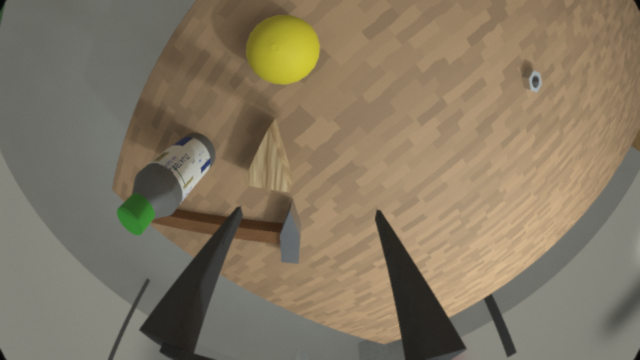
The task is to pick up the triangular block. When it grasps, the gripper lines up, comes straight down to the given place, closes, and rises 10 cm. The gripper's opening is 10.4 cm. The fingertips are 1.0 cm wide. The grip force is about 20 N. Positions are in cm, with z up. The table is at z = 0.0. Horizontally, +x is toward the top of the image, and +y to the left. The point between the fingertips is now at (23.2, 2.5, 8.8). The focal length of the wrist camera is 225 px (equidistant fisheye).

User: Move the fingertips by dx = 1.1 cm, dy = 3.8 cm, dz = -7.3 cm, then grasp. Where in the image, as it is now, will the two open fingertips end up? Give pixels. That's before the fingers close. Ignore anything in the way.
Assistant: (227, 158) and (325, 159)

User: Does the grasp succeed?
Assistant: Yes
